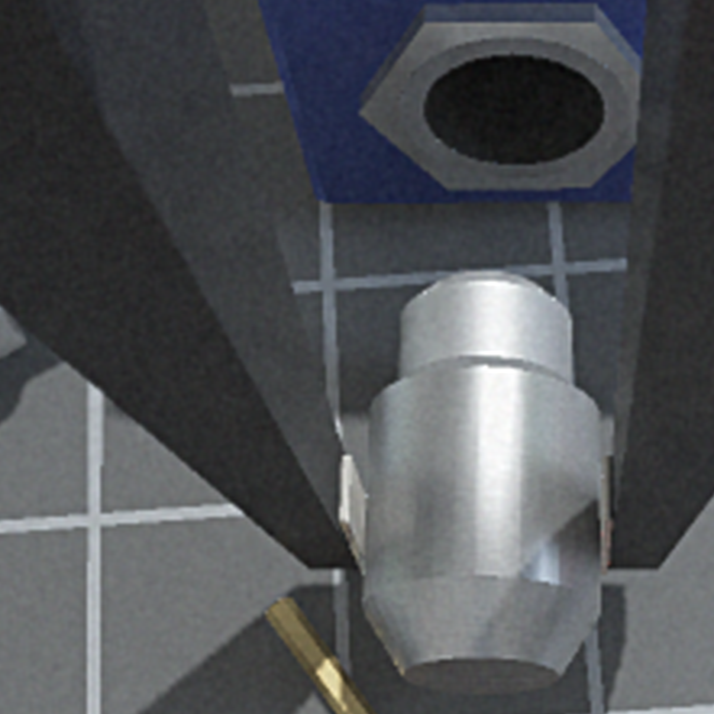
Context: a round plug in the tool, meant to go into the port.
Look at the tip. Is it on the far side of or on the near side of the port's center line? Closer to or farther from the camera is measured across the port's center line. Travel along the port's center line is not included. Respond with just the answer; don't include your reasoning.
far side
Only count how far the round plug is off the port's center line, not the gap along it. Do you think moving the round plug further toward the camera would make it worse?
No
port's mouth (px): (514, 112)
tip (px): (486, 300)
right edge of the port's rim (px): (604, 114)
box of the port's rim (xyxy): [423, 54, 604, 164]
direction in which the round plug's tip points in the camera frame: [0.00, -0.97, 0.26]
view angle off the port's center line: 55 deg
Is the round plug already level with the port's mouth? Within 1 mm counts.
no
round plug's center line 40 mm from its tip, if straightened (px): (484, 650)
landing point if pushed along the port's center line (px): (487, 165)
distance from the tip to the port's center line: 10.3 mm
